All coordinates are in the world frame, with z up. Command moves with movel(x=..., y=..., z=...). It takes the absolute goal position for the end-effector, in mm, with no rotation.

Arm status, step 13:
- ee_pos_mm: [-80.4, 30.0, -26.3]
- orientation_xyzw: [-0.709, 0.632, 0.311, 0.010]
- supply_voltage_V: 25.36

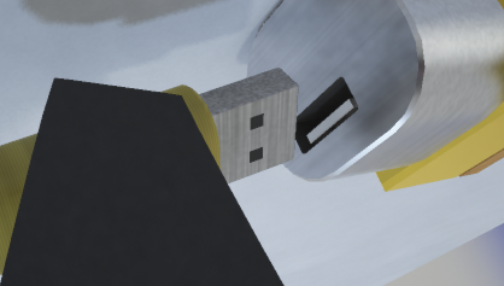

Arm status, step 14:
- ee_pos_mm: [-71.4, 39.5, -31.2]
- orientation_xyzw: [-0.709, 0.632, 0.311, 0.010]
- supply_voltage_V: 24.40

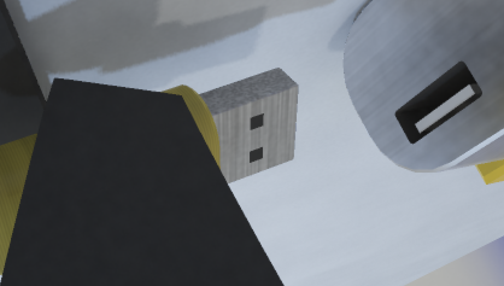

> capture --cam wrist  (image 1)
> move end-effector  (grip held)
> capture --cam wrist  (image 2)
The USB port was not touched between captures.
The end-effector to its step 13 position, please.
movel(x=-80.4, y=30.0, z=-26.3)
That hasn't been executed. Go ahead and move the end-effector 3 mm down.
movel(x=-71.4, y=39.5, z=-34.2)
